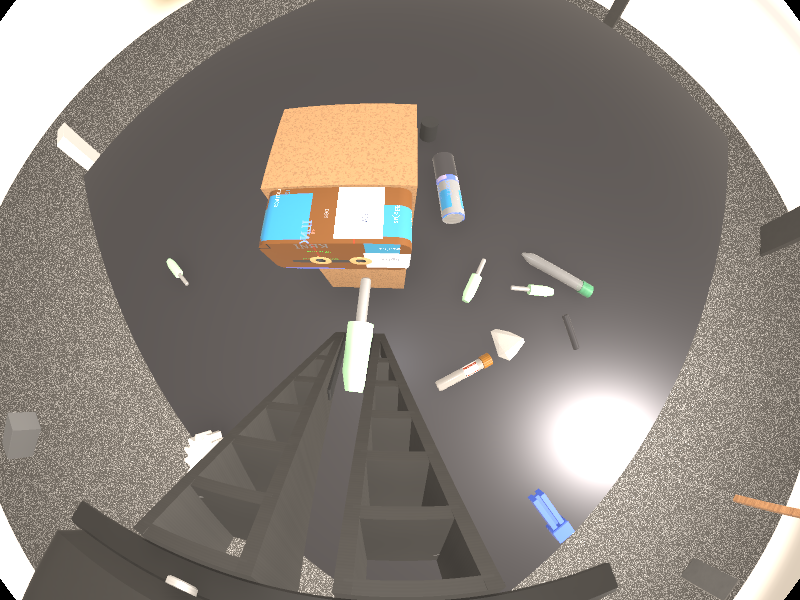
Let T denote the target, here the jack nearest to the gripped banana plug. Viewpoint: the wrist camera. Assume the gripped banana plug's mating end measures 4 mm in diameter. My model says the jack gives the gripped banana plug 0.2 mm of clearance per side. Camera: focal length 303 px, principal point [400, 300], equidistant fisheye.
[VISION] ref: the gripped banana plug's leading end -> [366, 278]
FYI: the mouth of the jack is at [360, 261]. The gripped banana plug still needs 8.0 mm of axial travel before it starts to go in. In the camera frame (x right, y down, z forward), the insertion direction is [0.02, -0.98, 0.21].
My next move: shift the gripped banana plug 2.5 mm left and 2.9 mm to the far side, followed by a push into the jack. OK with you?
Not yet. Tilt the gripped banana plug's rear end 4° right and 5° to the far side, pivoting on its tip. Then make that move, and push it straight in.
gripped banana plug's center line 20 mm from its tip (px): [360, 329]
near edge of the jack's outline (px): [360, 259]
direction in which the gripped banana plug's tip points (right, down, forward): [0.08, -0.95, 0.30]
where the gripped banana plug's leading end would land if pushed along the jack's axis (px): [367, 259]
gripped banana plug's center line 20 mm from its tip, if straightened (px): [363, 330]
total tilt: 6°
